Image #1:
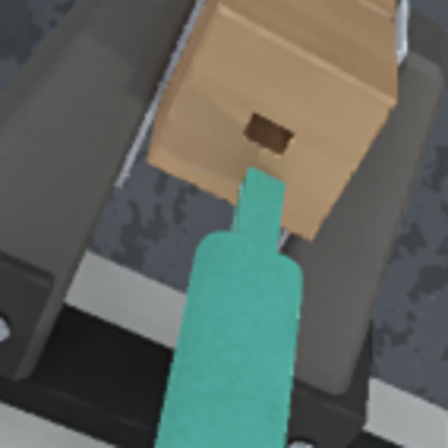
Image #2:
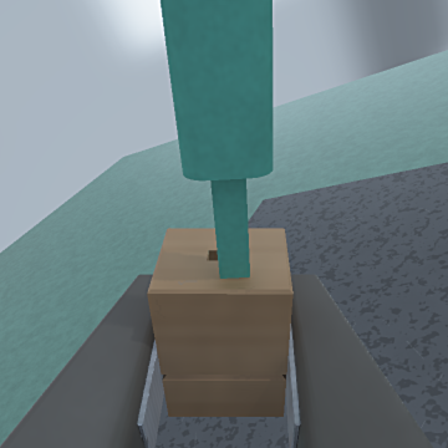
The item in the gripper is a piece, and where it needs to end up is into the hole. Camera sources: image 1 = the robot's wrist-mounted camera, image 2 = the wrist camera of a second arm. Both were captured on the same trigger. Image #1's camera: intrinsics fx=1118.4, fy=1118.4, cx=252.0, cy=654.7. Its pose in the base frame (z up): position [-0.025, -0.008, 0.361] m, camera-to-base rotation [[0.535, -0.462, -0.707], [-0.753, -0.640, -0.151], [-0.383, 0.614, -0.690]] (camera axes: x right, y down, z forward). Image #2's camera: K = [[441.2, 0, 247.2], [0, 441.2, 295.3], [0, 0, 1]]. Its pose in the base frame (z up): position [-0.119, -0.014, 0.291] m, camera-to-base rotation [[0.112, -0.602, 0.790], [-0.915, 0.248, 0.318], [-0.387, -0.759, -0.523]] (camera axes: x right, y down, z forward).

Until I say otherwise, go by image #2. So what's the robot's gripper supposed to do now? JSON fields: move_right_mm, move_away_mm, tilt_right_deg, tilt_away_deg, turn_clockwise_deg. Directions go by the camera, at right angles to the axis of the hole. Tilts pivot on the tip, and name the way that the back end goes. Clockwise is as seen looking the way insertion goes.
{"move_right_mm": -1.4, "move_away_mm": 4.3, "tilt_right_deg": 2, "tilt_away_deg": 0, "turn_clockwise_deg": 2}
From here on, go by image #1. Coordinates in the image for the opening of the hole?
x=268, y=135
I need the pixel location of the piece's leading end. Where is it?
x=262, y=184
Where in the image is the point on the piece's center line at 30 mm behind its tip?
x=226, y=409
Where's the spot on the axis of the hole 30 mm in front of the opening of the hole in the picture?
x=245, y=366
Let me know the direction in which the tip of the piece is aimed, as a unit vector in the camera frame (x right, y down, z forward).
[0.09, -0.80, 0.59]
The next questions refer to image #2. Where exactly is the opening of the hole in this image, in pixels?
x=223, y=255
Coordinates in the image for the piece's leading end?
x=234, y=273
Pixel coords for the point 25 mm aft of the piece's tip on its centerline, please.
x=218, y=31
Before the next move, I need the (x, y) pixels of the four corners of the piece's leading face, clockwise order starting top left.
x=220, y=268, x=249, y=267, x=250, y=277, x=219, y=279
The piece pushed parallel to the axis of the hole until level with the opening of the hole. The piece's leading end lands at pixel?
x=235, y=274
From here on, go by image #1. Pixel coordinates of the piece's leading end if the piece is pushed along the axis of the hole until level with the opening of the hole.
x=262, y=183
